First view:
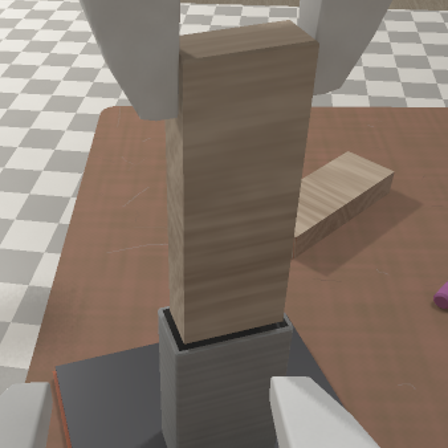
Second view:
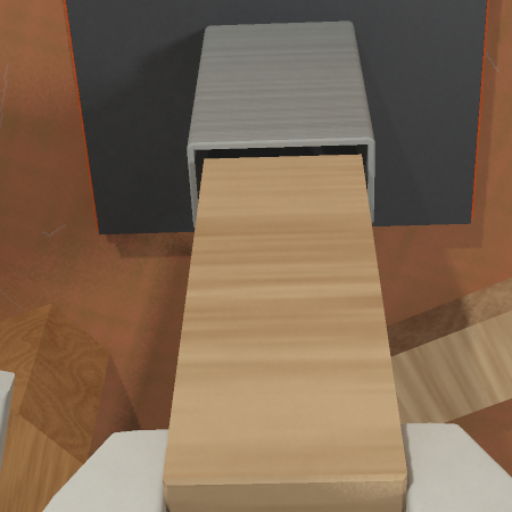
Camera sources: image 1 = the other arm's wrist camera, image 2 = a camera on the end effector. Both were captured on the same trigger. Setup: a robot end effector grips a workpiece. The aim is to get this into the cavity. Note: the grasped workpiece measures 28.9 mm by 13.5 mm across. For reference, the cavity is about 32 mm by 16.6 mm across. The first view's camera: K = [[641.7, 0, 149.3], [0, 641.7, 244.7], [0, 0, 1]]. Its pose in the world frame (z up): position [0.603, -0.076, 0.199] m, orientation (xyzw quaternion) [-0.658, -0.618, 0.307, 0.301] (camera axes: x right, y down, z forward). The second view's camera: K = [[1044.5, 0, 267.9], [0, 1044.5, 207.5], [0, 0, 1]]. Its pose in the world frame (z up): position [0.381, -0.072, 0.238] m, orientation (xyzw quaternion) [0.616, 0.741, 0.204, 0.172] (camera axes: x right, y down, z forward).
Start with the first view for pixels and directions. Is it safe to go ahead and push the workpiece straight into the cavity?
Yes. It's lined up and straight, so guide it straight in.
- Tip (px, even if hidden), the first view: [225, 317]
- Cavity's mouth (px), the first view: [224, 317]
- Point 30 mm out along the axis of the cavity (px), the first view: [229, 234]
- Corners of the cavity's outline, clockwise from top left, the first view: [162, 309], [265, 287], [289, 326], [179, 351]
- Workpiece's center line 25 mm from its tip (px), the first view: [229, 249]
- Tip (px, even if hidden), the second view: [283, 187]
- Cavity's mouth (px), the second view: [282, 186]
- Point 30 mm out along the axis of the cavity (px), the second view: [283, 278]
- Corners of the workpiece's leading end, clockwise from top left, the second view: [207, 160], [358, 155], [357, 213], [211, 217]
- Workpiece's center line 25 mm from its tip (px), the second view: [284, 261]
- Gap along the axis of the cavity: 0 mm
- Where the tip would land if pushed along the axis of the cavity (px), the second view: [283, 186]
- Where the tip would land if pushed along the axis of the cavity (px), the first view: [225, 317]
